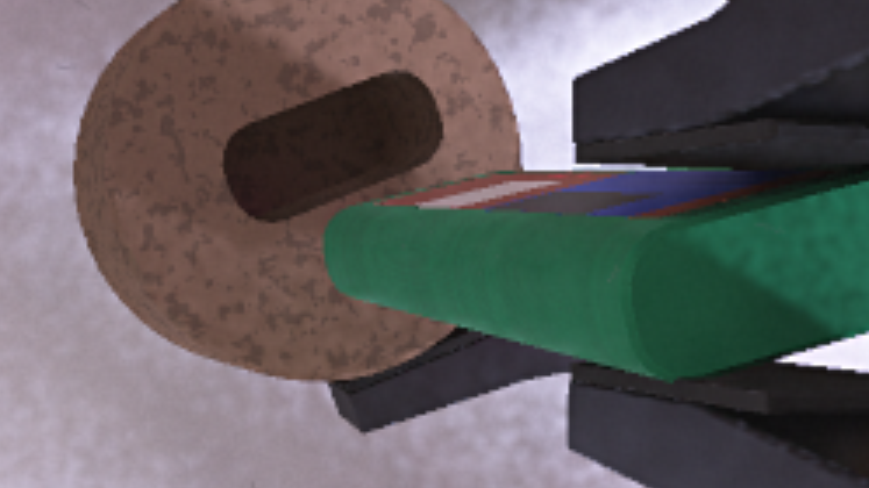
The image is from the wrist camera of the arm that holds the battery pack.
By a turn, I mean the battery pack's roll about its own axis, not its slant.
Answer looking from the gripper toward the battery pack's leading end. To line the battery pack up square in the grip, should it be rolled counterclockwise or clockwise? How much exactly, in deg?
15 degrees clockwise

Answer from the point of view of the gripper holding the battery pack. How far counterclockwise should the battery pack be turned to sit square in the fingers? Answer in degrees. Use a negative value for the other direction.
-15

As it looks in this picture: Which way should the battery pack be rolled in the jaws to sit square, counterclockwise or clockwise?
Clockwise
